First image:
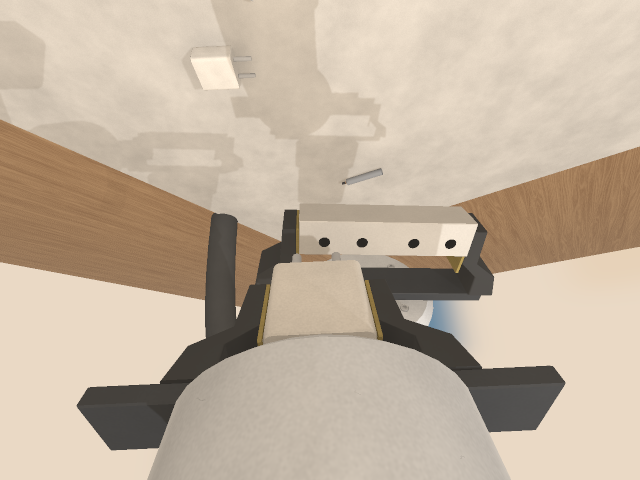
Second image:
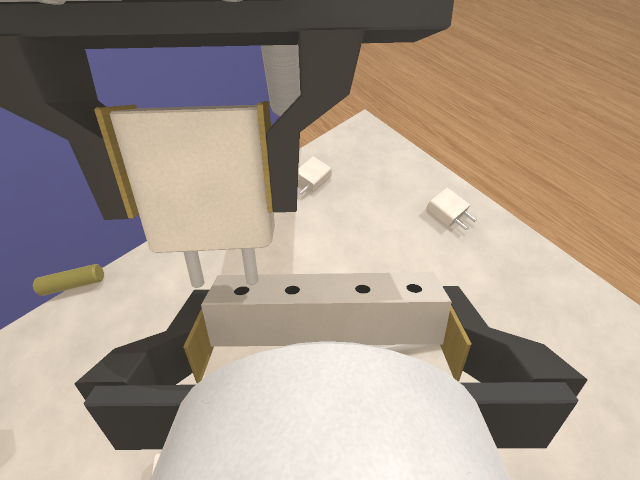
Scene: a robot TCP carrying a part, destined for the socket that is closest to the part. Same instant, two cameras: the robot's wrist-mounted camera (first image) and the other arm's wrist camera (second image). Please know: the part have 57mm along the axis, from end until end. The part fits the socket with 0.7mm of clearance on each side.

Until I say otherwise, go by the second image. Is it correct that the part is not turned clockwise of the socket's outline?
Yes
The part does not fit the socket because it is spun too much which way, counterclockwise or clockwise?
counterclockwise
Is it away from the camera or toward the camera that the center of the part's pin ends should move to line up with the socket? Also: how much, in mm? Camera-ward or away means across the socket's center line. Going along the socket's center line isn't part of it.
0 mm
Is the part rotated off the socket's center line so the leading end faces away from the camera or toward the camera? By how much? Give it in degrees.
0°
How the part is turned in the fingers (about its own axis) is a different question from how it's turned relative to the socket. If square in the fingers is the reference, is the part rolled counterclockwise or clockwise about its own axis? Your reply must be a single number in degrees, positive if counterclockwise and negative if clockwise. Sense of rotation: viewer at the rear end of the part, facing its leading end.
0
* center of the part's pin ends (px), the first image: (316, 255)
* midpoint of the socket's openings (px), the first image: (343, 242)
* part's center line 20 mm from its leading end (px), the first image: (317, 281)
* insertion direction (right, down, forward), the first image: [-0.03, -0.53, 0.85]
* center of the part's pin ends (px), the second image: (225, 283)
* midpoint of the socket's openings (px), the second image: (267, 290)
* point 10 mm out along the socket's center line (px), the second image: (264, 267)
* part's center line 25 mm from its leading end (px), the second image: (213, 218)
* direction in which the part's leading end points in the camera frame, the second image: [0.02, 0.90, 0.44]
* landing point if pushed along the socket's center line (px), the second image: (228, 297)
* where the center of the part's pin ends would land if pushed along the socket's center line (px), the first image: (316, 249)
